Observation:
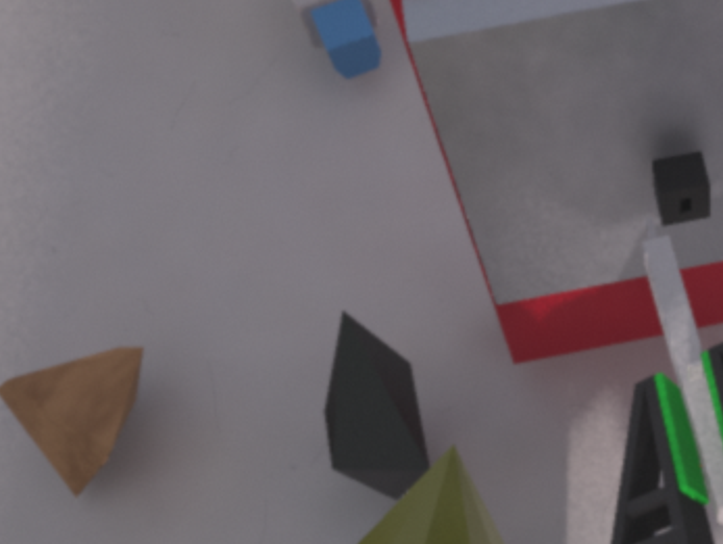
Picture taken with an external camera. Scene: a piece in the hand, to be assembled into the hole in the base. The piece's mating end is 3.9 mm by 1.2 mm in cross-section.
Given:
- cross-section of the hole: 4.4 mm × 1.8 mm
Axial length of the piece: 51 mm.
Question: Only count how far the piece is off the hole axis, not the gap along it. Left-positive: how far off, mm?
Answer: 7 mm

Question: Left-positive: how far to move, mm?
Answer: -7 mm

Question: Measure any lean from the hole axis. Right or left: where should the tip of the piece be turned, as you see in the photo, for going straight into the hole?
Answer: right
